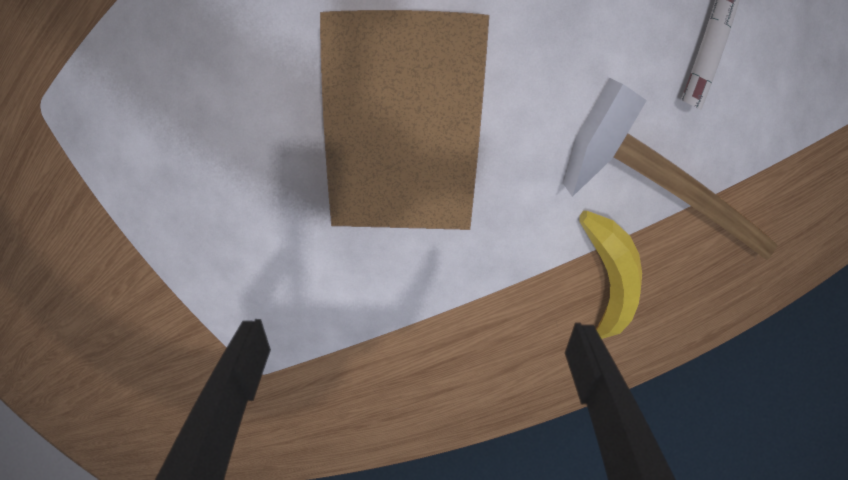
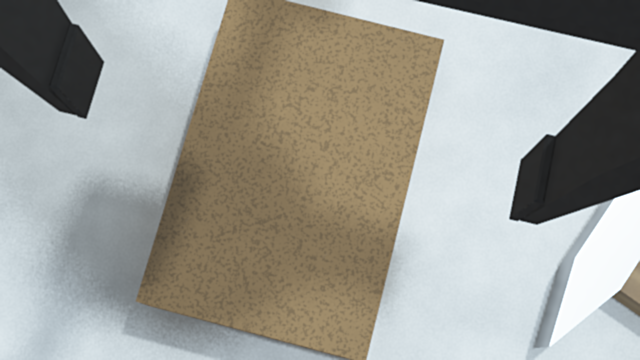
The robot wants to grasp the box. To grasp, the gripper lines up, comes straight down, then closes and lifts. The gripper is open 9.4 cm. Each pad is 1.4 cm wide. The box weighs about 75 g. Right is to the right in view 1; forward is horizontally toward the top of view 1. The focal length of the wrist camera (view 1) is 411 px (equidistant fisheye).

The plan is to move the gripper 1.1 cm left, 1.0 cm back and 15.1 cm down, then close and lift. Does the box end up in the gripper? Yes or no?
Yes

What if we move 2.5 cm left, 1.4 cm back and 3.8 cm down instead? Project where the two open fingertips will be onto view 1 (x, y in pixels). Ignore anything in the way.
[244, 291] and [474, 297]

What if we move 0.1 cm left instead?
[263, 334] and [566, 337]

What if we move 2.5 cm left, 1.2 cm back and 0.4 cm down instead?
[214, 345] and [485, 356]
